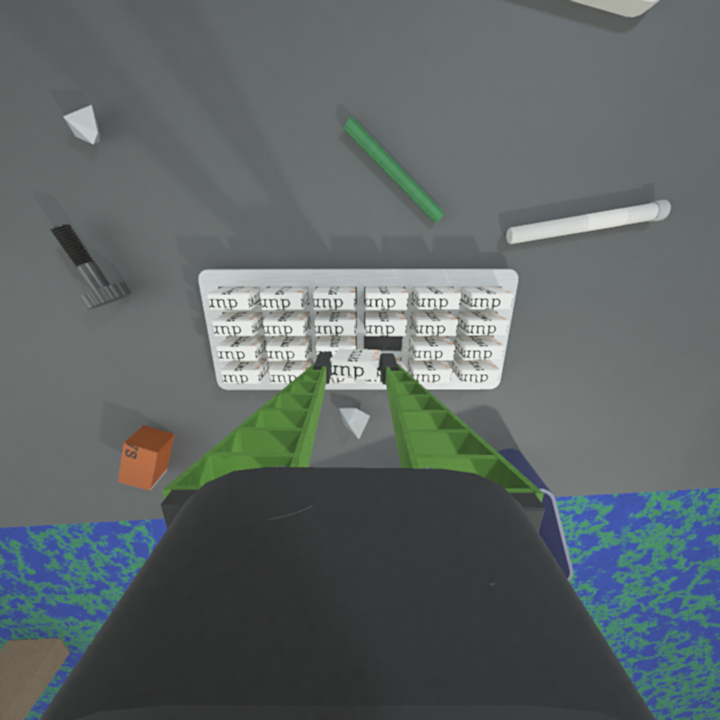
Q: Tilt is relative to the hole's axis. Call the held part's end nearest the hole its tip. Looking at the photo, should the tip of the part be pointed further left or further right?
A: It should be pointed further left.
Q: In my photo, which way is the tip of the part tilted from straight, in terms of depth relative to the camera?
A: Away from the camera
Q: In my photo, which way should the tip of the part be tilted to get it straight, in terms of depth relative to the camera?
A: Toward the camera
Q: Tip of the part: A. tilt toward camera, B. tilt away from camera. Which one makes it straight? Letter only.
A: A
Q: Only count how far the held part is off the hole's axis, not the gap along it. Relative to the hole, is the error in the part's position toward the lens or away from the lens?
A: Toward the lens
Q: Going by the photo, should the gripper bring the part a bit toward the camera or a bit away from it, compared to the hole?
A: A bit away from the camera, 4.4 mm.
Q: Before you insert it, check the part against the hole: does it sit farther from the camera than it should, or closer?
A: Closer
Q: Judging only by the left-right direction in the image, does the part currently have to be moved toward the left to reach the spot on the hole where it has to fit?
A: No
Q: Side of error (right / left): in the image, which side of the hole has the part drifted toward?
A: Left
